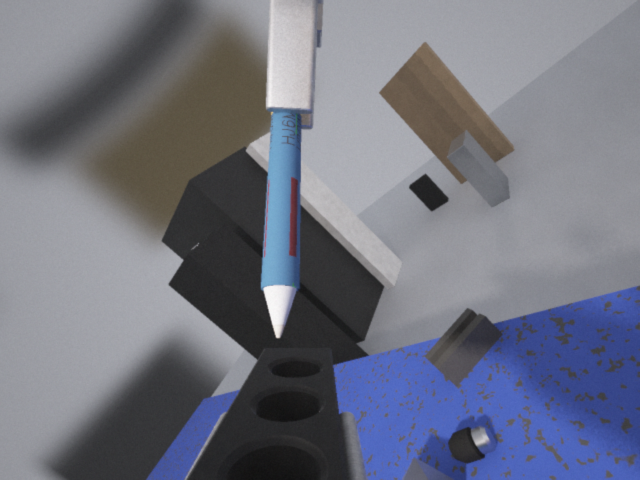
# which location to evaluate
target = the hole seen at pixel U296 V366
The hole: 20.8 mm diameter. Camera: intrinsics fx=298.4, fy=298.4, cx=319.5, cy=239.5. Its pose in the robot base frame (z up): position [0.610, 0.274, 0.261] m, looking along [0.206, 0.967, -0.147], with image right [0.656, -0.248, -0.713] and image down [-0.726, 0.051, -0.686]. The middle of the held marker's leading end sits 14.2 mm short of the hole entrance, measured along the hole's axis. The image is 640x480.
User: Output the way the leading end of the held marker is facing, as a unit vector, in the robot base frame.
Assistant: [-0.74, -0.32, -0.59]

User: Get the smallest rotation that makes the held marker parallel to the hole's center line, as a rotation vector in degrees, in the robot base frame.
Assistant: [13, -4, -14]

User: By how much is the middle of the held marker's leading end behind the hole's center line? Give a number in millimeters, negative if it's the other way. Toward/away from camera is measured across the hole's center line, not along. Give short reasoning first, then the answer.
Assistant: Leading end at (278, 337), hole at (296, 366)
Gap along the axis ≈ 14.2 mm
Pushed straight in, it lands at (278, 374)
Its miss has a component of 7.8 px toward the viewer
Scale that way ≈ 0.94 px/mm
Offset = 7.8 / 0.94 = 8.3 mm
Answer: -8.3

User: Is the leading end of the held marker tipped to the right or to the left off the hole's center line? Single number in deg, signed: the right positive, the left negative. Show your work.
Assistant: Leading end at (278, 337)
50 mm back along its center line: (282, 222)
If it were straight, that would be at (279, 210)
The difference has a component of 2.5 px to the right
At about 2.36 px/mm, that's 2.5 / 2.36 = 1.1 mm
Its back end leans asin(1.1 / 50) = 1° that way, so its leading end points to the left
Answer: -1

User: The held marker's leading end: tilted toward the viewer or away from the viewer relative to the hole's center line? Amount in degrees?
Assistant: Toward, 19 degrees

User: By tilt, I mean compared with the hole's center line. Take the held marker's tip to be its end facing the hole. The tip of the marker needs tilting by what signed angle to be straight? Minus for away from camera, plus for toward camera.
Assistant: -19°

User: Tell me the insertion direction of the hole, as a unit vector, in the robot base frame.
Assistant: [-0.74, 0.00, -0.68]

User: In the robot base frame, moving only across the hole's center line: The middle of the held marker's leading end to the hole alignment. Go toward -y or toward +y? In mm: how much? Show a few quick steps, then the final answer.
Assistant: Move to the right ≈ 7.1 mm, along [0.67, -0.14, -0.73]
Move away from the viewer ≈ 8.3 mm, along [0.10, 0.99, -0.11]
y: 7.1 × -0.14 + 8.3 × 0.99 = 7.2 mm
Answer: +y, 7.2 mm

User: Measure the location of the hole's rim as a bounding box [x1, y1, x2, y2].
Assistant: [270, 357, 320, 376]

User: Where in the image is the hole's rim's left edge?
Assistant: (270, 367)

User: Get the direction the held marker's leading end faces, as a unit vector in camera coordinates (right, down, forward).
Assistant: [0.01, 0.93, -0.38]

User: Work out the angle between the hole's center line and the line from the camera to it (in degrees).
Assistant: 70 degrees

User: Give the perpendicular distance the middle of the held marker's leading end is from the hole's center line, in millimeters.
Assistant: 10.9 mm

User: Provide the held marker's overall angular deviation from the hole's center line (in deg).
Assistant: 19 degrees
